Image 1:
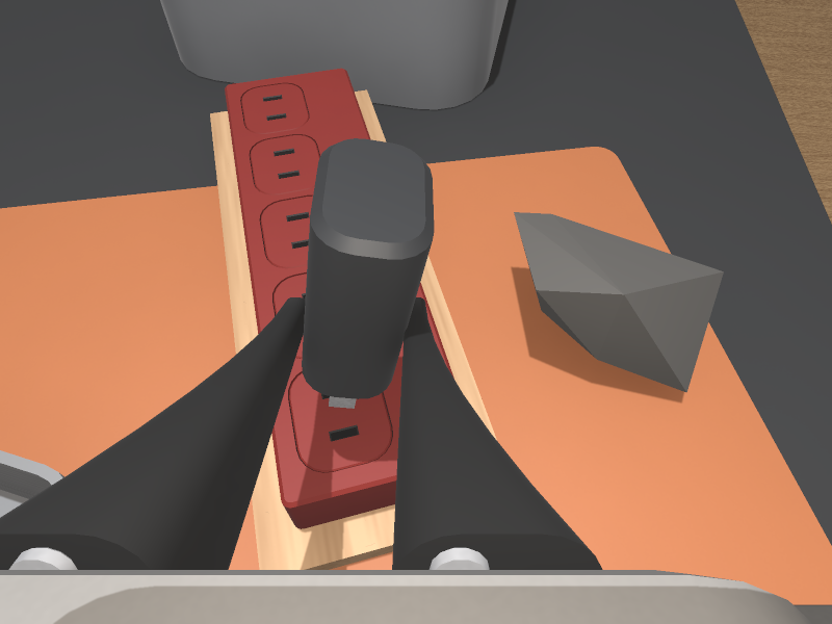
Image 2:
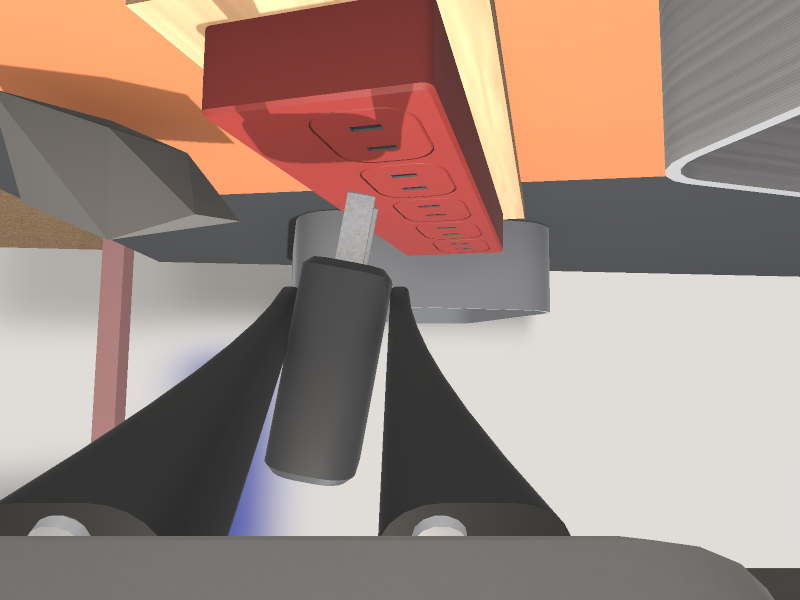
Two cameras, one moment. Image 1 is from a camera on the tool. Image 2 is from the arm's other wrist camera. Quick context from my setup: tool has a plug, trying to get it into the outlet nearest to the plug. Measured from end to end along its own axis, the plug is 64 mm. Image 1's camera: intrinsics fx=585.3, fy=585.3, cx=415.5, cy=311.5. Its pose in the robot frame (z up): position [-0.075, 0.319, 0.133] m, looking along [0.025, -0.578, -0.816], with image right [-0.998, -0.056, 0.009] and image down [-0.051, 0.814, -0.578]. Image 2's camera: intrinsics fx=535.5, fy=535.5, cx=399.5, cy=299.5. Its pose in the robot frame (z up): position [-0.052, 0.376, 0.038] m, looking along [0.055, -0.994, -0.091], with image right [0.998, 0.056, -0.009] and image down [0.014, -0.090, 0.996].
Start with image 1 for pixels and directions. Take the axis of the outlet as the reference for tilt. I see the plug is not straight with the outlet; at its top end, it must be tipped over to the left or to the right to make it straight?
It must be tipped to the left.
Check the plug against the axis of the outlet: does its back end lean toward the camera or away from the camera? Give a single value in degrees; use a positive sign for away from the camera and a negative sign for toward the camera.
0
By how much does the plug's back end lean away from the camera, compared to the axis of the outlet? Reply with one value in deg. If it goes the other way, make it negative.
0
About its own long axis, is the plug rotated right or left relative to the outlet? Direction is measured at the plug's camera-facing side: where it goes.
Left
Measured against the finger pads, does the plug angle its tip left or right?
Left
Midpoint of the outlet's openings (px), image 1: (339, 412)
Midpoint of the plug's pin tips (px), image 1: (343, 383)
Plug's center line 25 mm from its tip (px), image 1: (353, 324)
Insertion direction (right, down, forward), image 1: [-0.01, 0.58, 0.82]
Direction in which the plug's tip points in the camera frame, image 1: [-0.18, 0.61, 0.77]
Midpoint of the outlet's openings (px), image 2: (374, 138)
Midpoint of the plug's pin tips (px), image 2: (364, 200)
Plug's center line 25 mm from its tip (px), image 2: (344, 302)
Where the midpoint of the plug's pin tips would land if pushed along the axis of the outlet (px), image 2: (365, 140)
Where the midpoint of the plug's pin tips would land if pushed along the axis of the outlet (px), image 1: (348, 409)
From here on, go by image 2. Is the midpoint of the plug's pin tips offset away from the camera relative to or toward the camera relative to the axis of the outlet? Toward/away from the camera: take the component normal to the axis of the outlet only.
Away
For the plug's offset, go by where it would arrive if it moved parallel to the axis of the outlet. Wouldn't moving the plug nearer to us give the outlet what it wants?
Yes
